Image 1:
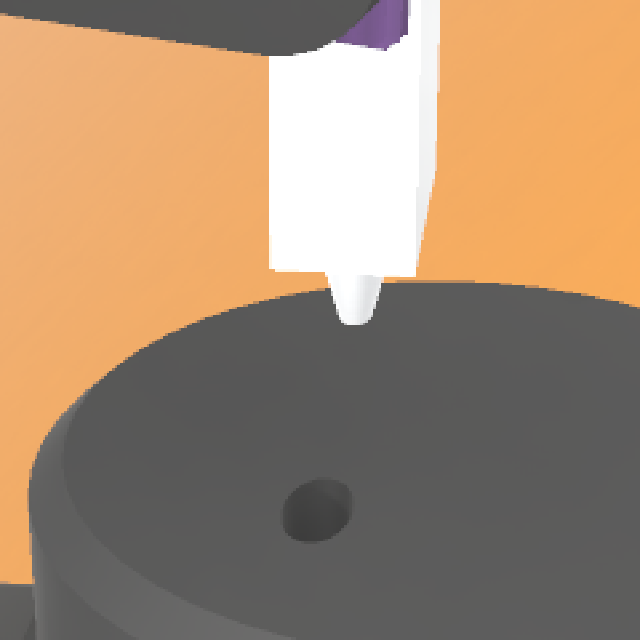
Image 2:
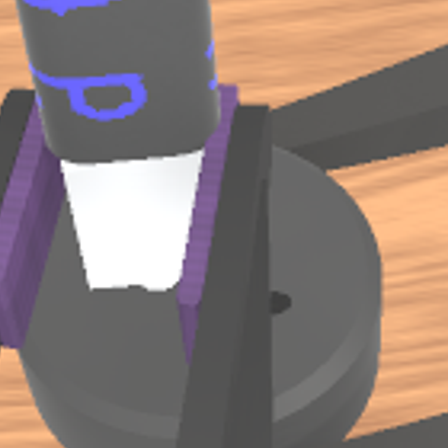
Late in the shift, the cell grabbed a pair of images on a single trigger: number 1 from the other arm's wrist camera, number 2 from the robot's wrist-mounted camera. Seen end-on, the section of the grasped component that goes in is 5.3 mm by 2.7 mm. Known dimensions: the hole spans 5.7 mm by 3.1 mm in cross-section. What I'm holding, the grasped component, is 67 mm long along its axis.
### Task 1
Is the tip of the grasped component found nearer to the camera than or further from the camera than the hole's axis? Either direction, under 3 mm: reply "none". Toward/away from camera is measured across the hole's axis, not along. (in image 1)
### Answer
Further

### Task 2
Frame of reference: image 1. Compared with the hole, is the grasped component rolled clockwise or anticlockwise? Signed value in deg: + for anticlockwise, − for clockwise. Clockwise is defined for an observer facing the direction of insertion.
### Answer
+3

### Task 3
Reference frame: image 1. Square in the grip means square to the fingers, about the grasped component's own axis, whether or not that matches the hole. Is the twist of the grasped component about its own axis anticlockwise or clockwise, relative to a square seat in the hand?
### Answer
Anticlockwise
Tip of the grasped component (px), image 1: x=356, y=311
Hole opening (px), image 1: x=317, y=509
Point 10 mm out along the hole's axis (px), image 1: x=318, y=300
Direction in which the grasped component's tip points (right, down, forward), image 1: [-0.02, 0.88, 0.47]
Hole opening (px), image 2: x=263, y=303
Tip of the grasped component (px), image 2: x=159, y=283
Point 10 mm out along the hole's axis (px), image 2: x=259, y=247
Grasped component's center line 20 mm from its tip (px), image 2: x=138, y=157
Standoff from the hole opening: 4.9 mm
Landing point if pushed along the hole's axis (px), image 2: x=164, y=309
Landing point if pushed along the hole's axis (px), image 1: x=354, y=406
